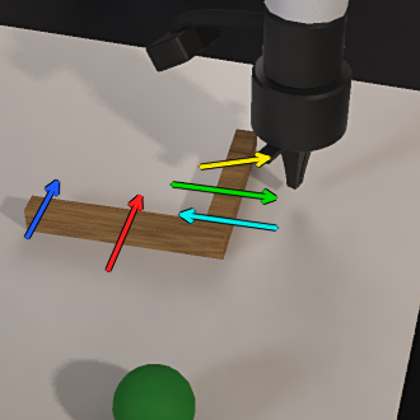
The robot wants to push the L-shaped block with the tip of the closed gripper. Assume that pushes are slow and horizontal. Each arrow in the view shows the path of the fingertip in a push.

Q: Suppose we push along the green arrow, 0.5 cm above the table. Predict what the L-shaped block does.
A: It slides, and turns clockwise by about 20° (seen from above).

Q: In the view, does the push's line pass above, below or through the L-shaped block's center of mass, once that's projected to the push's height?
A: Above it

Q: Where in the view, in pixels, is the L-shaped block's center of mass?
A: [173, 207]

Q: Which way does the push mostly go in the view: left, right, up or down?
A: right
